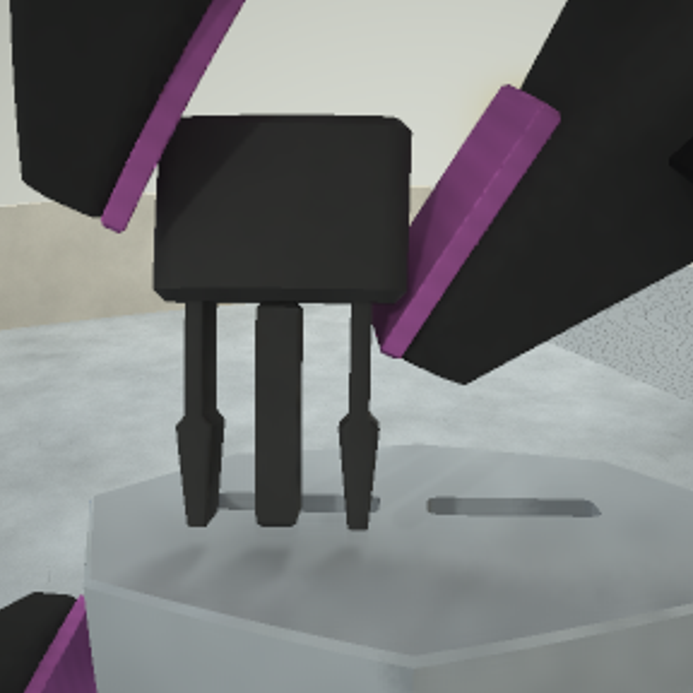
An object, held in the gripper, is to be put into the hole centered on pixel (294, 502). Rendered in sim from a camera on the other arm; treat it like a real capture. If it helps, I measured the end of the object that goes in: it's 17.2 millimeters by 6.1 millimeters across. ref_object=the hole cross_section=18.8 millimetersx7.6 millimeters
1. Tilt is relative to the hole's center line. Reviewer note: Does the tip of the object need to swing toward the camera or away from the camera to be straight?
The tip needs to swing 2° away from the camera.
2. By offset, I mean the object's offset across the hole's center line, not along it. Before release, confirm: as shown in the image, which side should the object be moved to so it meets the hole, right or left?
Right
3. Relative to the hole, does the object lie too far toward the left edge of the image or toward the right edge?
It lies too far toward the left edge.
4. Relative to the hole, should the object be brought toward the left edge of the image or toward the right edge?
It should be brought toward the right edge.
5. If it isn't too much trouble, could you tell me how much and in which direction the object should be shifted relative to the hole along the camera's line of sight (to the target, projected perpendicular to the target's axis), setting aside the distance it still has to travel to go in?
17.0 mm away from the camera
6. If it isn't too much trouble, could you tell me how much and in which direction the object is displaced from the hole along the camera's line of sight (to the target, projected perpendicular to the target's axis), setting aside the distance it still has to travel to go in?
17.0 mm toward the camera
